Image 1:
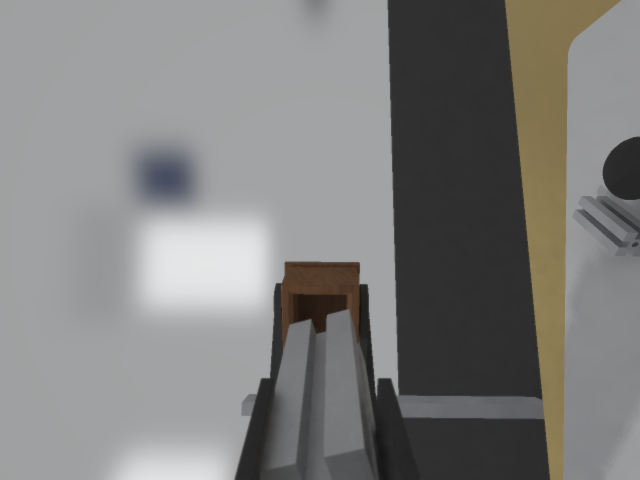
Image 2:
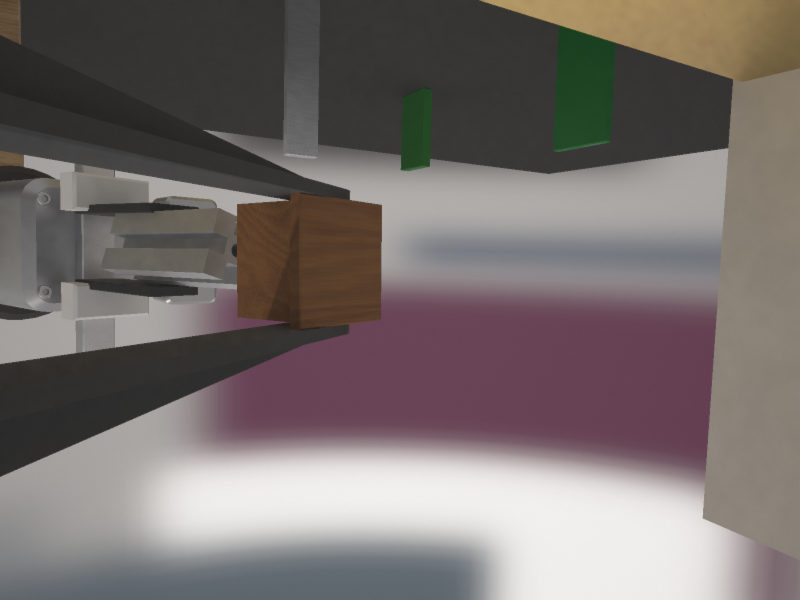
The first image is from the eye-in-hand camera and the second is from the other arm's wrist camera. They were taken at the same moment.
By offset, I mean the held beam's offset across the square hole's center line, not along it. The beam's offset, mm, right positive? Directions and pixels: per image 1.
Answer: 3.0 mm

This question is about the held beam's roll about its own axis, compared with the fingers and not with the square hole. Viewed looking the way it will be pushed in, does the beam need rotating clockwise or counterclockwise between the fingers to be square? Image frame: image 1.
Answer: clockwise

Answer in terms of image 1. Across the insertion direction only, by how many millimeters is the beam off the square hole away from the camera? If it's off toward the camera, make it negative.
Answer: -2.6 mm

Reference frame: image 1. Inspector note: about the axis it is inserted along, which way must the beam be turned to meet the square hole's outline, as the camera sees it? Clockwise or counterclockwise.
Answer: clockwise

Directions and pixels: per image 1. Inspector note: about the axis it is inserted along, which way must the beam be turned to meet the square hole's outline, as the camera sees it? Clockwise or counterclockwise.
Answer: clockwise
